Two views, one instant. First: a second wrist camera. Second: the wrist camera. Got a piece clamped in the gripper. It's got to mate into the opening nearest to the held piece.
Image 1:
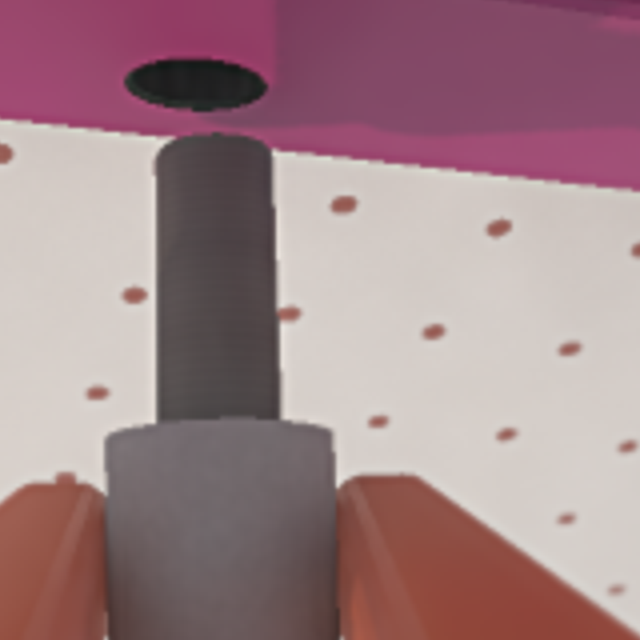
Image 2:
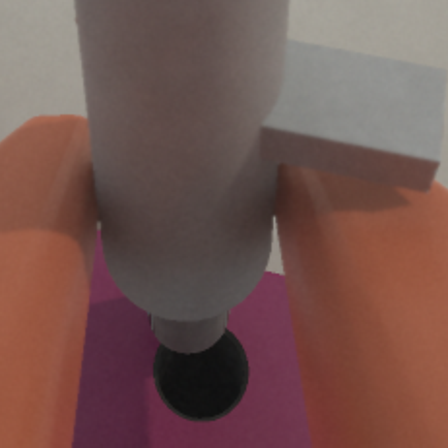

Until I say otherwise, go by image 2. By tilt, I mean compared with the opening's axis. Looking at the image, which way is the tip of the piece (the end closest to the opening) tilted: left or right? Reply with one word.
right
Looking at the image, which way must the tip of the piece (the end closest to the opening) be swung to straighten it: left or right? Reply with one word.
left
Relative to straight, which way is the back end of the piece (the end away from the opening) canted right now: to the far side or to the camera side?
Camera side
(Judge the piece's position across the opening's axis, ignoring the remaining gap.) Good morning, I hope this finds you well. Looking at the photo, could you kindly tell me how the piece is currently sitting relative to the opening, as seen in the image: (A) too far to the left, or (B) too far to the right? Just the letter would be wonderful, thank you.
A
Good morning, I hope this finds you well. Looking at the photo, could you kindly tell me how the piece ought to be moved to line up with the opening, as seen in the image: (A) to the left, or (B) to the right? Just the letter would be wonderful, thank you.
B
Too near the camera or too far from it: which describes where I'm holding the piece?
Too far from it.
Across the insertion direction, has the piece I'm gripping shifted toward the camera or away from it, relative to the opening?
It has shifted away from the camera.
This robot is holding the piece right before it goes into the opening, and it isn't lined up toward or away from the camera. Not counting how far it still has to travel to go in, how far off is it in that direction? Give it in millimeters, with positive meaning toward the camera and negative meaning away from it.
-4 mm
